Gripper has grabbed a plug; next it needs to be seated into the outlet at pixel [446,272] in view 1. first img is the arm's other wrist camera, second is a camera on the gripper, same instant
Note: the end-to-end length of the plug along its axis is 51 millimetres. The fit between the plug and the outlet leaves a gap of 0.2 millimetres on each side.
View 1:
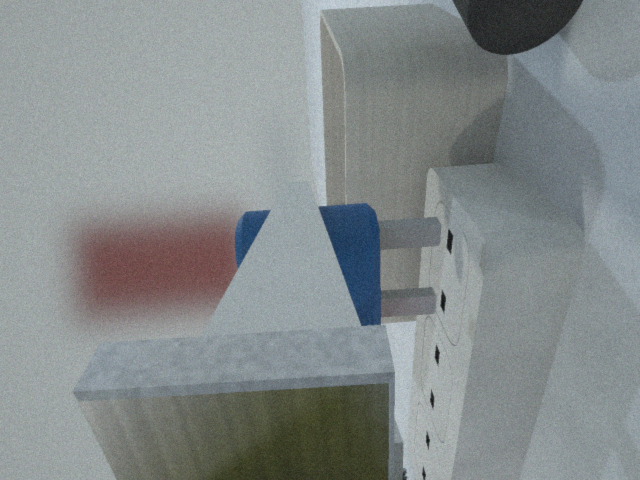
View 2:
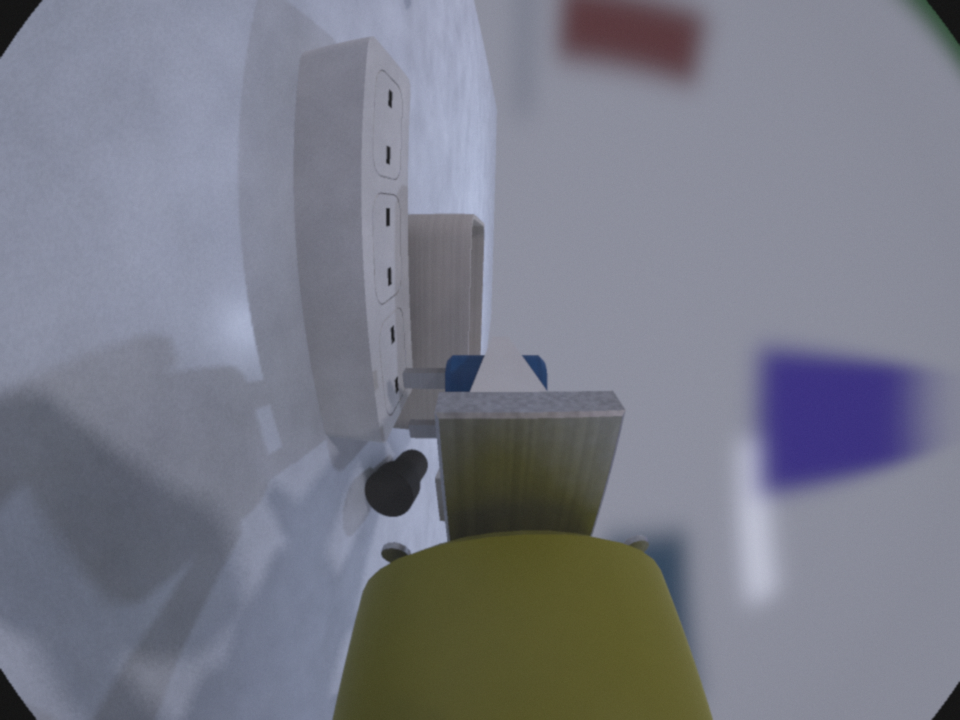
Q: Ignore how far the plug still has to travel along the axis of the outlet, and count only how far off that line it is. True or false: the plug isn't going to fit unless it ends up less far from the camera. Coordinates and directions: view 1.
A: False

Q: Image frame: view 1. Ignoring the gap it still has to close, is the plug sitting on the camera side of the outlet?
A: Yes

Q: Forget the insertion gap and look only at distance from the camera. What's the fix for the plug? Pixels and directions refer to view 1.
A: Move it away from the camera.

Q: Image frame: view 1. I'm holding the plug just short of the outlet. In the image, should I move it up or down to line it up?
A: down

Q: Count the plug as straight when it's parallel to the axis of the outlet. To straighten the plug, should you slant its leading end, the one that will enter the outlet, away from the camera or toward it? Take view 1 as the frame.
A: away

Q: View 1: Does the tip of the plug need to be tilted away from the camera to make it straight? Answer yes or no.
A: yes

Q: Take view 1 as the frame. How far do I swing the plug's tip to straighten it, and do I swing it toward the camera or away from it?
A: 4°, away from the camera
